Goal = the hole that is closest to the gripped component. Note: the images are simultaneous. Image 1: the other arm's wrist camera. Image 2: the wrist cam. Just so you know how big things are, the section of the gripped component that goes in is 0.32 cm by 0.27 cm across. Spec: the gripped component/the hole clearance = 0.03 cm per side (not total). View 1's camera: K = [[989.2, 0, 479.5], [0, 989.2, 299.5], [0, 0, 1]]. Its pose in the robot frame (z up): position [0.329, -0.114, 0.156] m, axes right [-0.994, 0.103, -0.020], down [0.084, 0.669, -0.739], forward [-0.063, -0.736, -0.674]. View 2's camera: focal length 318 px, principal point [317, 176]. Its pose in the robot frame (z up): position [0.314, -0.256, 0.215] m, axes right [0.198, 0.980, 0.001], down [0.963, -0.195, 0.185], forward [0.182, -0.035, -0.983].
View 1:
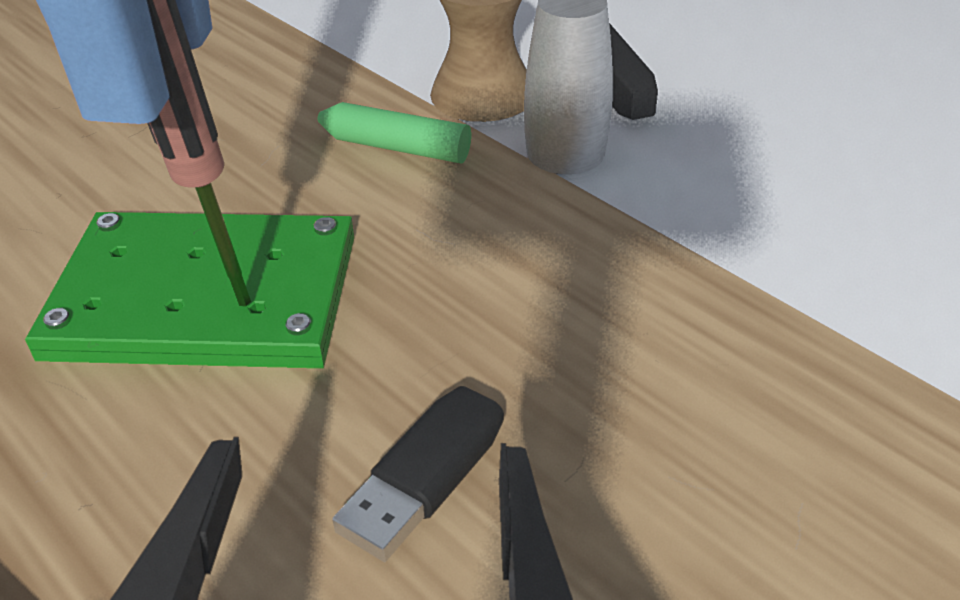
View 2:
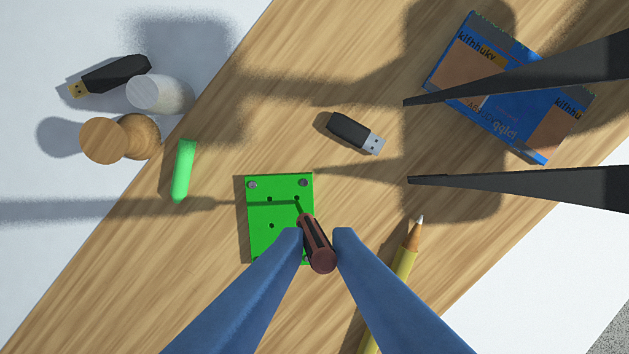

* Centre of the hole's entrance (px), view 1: [257, 307]
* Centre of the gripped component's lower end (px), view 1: [244, 301]
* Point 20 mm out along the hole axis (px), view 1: [241, 236]
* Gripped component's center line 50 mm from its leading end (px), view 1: [185, 135]
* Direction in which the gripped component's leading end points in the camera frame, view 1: [0.02, 0.60, 0.80]
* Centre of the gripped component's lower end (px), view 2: [296, 202]
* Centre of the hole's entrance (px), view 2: [296, 197]
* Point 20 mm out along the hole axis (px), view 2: [294, 206]
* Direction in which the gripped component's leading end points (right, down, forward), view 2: [-0.18, -0.17, 0.97]
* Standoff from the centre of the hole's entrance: 1.5 mm
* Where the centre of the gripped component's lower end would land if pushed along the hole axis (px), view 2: [296, 201]
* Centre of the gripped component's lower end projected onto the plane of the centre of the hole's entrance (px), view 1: [245, 306]
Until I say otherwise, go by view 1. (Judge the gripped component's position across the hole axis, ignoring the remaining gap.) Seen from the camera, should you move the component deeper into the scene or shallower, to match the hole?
Shallower
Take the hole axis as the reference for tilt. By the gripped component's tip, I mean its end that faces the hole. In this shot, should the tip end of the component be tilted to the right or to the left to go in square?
It should be tilted to the left.
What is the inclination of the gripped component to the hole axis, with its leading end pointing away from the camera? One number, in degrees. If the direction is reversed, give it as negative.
10
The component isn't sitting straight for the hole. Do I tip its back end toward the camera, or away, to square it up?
Away
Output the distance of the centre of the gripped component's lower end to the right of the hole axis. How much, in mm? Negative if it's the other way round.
-2.5
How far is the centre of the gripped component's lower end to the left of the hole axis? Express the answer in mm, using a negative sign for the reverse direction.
2.5
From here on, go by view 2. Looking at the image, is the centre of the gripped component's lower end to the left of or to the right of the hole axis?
Right
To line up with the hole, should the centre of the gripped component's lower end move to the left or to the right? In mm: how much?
Left, 0.8 mm
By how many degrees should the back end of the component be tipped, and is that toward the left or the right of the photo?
10°, toward the left.
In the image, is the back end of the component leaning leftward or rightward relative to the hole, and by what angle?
Rightward, 10°
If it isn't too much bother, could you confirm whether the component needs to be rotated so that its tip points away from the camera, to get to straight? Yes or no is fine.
No
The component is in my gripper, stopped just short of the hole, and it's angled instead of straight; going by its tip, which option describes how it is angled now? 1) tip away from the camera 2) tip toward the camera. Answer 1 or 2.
1
